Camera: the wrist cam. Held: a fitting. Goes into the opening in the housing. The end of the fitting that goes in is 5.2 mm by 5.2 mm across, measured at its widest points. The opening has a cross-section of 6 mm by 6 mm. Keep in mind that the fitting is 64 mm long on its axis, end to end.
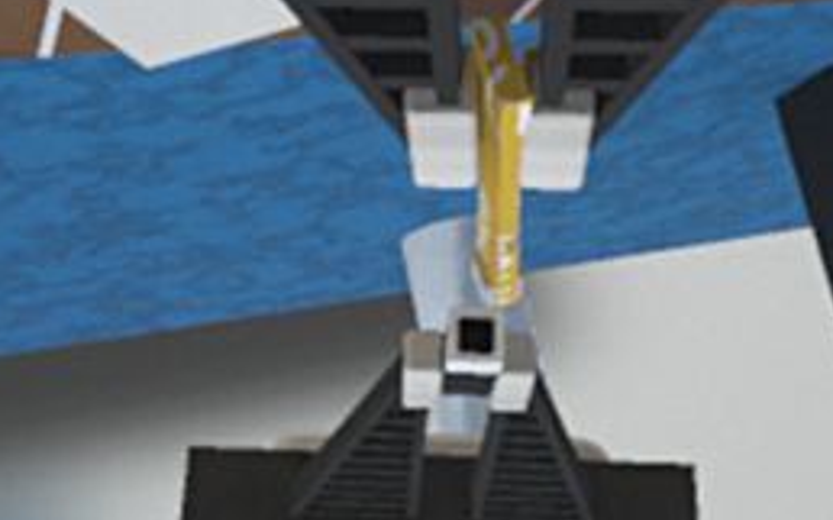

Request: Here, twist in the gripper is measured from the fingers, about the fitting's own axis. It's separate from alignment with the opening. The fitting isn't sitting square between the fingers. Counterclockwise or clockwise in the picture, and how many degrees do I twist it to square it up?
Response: Clockwise, 19°

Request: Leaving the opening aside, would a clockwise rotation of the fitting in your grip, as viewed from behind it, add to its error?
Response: No

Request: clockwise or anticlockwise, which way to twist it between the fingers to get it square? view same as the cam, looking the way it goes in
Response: clockwise

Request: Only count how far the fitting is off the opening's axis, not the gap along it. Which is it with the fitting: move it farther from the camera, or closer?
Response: Move it farther from the camera, 3.7 mm.

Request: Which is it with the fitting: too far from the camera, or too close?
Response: Too close to the camera, 3.7 mm.

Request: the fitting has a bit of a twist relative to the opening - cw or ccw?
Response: ccw

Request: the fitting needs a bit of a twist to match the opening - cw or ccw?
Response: cw

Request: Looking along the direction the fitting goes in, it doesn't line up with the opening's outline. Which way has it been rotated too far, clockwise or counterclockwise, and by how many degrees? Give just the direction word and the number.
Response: counterclockwise 19

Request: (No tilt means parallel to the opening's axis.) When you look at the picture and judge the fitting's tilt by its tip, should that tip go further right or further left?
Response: The tip should go further left.

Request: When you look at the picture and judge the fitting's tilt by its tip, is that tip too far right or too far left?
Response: The tip is too far right.

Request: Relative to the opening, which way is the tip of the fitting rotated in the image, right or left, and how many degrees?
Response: Right, 5 degrees
